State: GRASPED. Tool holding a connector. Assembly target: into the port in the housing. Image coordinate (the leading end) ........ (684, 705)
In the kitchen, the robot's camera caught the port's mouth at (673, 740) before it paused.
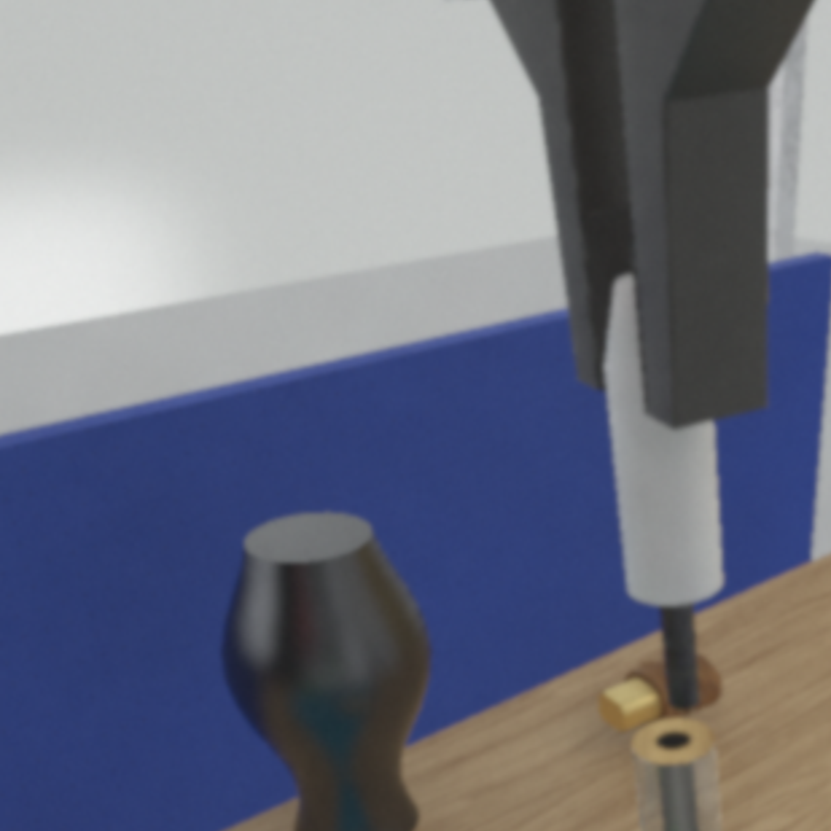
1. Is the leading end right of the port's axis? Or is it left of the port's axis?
right
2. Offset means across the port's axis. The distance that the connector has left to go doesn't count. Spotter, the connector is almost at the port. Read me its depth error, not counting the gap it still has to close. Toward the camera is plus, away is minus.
-1.2 mm
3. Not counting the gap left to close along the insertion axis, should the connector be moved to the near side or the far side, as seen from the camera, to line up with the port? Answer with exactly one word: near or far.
near
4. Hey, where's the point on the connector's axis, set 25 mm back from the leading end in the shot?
(666, 477)
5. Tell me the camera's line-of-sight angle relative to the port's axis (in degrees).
58°
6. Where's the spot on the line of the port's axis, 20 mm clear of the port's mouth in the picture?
(658, 567)
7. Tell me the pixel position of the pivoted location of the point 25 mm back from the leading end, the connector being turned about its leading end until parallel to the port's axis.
(666, 477)
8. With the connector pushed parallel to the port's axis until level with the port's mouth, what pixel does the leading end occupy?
(686, 734)
